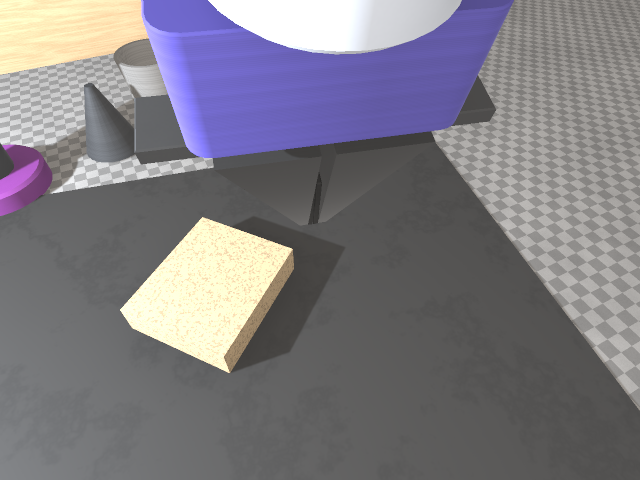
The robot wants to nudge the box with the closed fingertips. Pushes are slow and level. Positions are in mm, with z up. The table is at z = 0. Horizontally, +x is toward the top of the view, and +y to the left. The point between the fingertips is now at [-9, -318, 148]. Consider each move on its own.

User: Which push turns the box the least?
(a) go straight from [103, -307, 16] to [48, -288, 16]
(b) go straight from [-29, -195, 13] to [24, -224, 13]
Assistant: (b)

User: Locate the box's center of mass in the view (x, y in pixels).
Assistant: [214, 287]
